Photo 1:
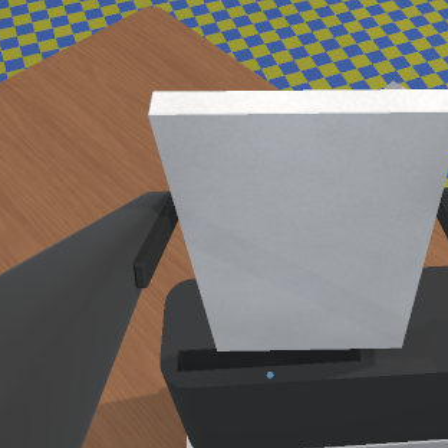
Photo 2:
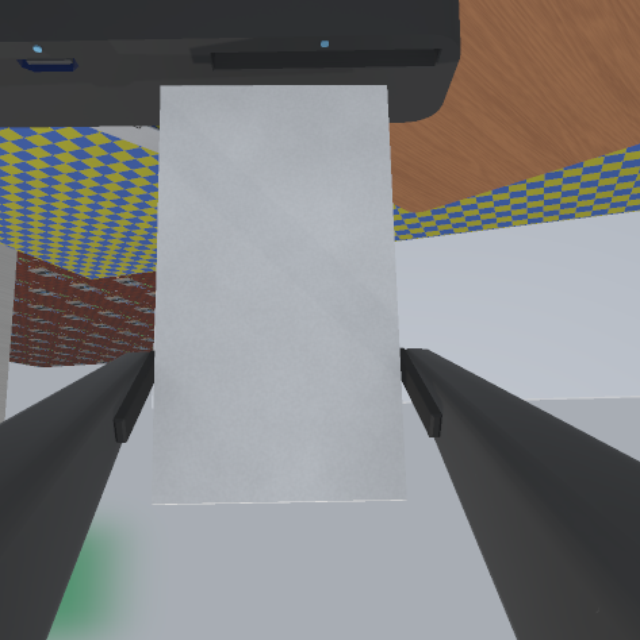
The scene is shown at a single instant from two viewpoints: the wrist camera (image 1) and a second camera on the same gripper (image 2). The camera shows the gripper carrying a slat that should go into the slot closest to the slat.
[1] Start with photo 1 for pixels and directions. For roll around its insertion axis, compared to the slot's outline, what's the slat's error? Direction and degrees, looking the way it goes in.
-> Clockwise 3°

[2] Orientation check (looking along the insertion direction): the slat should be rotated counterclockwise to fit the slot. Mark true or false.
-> True

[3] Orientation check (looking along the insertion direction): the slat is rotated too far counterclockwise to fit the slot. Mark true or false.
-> False

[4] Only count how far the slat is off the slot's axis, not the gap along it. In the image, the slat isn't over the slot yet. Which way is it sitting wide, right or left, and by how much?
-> Right, 12 mm

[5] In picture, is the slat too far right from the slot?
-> Yes
